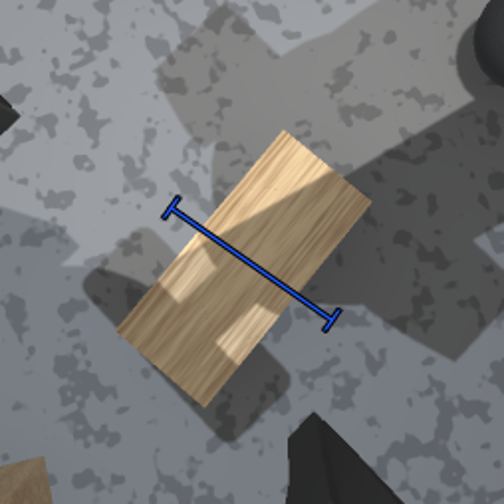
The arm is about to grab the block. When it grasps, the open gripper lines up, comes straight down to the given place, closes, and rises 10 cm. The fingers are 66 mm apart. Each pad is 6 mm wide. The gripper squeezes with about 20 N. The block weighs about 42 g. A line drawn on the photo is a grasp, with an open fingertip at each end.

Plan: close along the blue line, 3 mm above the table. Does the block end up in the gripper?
Yes
